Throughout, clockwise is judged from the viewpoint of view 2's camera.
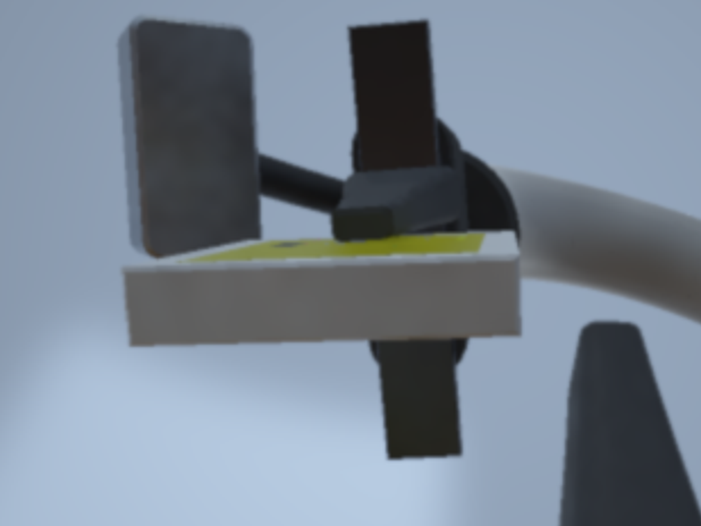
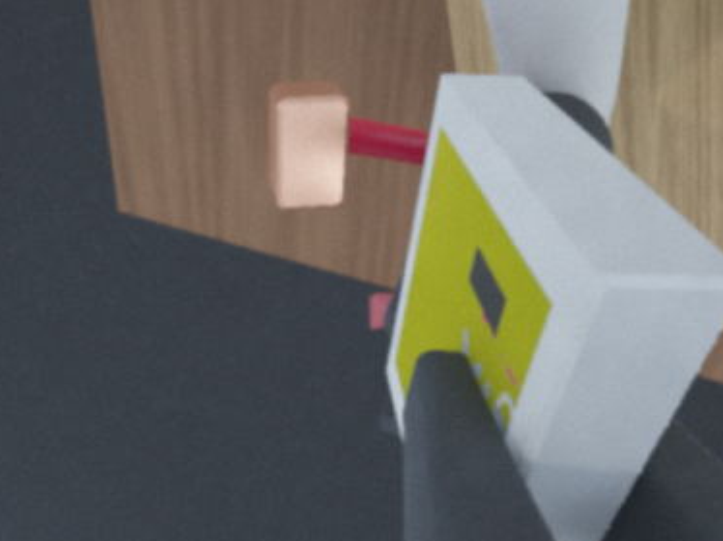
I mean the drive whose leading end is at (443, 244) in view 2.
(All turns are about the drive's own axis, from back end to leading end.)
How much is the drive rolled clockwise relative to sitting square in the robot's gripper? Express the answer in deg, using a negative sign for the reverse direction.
-2
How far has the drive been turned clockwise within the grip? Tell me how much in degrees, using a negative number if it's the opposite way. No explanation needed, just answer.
-2
